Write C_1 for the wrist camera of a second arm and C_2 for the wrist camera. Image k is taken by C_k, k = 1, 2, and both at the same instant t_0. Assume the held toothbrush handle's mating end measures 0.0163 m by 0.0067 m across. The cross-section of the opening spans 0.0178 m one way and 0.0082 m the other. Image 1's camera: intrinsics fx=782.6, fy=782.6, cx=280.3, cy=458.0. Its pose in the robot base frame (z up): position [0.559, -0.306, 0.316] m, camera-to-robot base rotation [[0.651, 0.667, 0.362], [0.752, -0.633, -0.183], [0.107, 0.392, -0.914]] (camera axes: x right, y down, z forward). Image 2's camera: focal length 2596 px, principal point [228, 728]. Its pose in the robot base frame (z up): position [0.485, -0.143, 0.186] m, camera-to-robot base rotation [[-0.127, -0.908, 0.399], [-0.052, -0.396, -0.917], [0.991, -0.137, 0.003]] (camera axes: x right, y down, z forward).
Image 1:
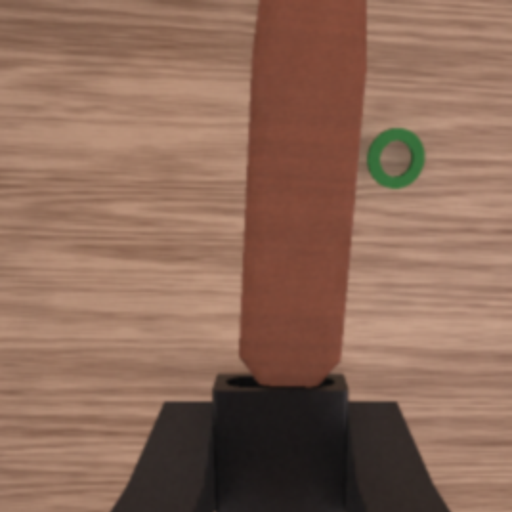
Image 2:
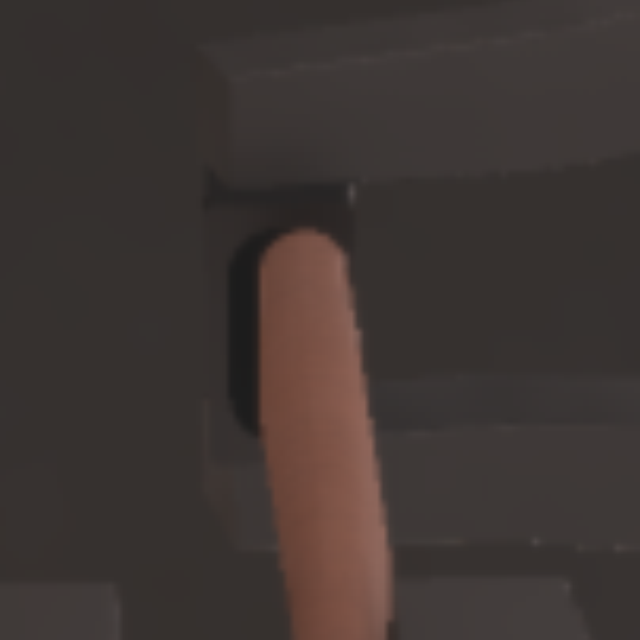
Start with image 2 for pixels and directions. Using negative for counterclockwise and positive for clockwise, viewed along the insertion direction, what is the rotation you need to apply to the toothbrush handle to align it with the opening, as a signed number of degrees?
+8°
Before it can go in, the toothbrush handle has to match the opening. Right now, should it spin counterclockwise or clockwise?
clockwise
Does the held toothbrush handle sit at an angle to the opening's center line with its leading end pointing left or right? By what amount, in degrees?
0°
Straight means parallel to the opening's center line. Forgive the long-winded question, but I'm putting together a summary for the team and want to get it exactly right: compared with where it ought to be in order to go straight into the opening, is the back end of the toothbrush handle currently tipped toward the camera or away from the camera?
Toward
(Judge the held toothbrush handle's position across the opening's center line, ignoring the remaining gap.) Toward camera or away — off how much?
1.1 mm toward the camera.
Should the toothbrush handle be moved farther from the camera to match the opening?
Yes
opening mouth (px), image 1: [280, 381]
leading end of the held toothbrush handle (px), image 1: [288, 382]
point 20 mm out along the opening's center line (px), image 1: [280, 254]
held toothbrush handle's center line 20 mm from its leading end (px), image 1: [297, 253]
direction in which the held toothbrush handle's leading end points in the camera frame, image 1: [-0.06, 0.94, 0.32]
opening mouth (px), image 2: [279, 337]
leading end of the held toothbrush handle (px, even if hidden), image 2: [312, 323]
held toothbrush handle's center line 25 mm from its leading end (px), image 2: [318, 403]
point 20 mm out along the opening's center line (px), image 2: [283, 417]
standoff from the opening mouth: 0.5 mm
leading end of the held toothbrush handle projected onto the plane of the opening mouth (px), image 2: [312, 321]
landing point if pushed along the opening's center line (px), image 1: [288, 385]
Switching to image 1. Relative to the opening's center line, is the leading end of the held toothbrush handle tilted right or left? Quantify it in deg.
4° left
